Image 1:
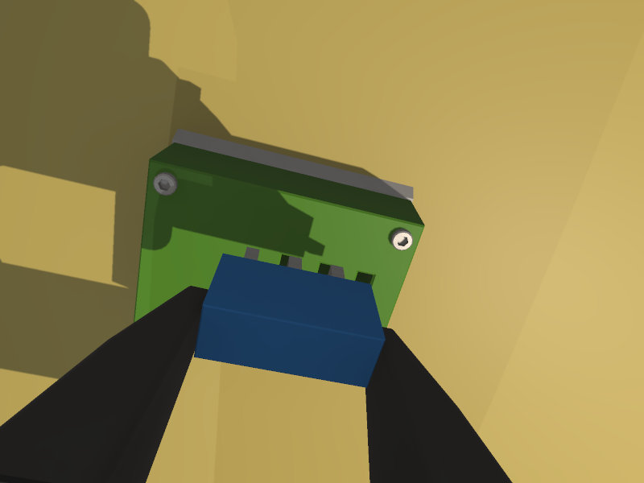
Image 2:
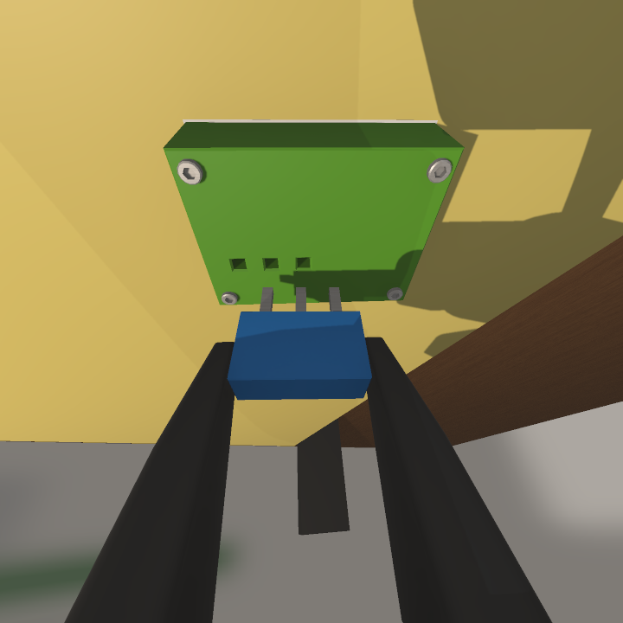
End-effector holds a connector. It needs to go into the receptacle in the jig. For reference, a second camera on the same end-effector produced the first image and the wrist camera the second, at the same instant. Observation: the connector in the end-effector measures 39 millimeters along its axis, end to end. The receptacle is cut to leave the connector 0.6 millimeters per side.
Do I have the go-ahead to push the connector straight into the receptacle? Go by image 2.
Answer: Not yet. Move the connector 11.0 mm left and 4.6 mm toward the camera. Then slide it straight in.
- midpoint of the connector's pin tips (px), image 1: [294, 262]
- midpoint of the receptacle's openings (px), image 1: [325, 272]
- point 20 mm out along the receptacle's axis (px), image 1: [326, 308]
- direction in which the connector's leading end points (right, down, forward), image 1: [-0.03, -0.41, 0.91]
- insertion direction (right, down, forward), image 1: [0.00, -0.41, 0.91]
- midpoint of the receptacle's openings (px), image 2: [271, 264]
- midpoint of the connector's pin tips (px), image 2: [301, 290]
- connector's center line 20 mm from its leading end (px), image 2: [300, 334]
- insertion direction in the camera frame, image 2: [-0.05, -0.76, 0.65]
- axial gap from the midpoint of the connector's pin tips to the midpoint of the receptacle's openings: 8.7 mm
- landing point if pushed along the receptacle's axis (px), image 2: [300, 274]
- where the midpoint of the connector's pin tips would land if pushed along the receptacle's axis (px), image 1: [295, 249]
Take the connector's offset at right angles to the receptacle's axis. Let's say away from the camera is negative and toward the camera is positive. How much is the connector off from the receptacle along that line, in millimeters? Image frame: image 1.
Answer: +7.3 mm
